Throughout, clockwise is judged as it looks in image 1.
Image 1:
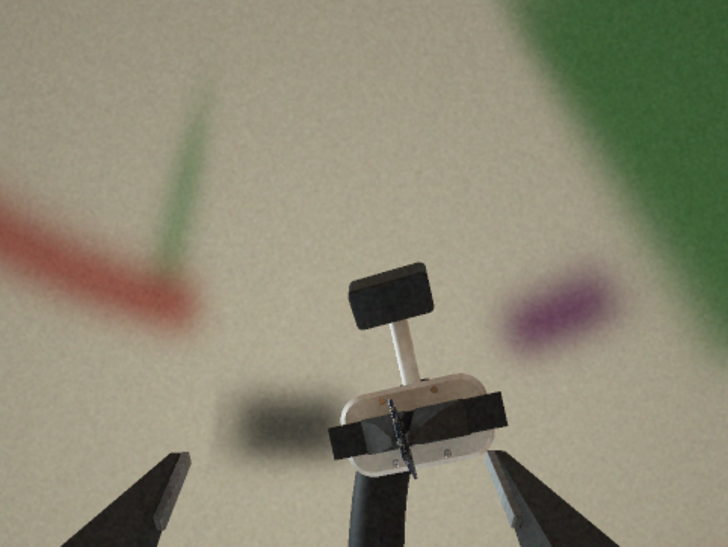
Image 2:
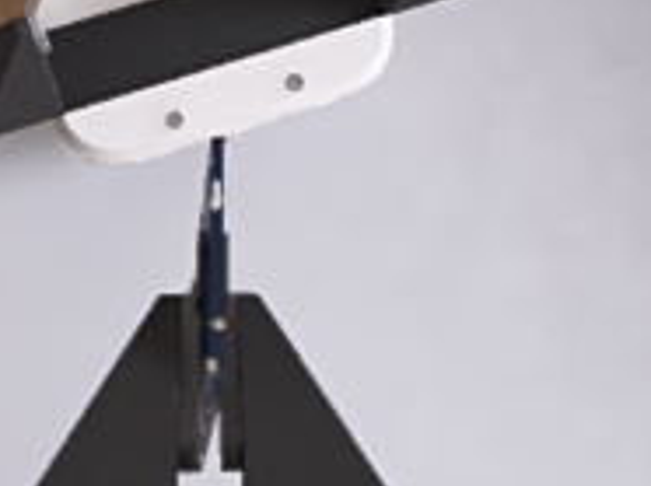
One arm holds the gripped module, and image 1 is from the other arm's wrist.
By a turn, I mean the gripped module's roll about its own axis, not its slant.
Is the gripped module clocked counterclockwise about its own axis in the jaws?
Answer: yes
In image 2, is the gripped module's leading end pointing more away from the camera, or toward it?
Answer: away
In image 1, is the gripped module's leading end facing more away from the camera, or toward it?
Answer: toward
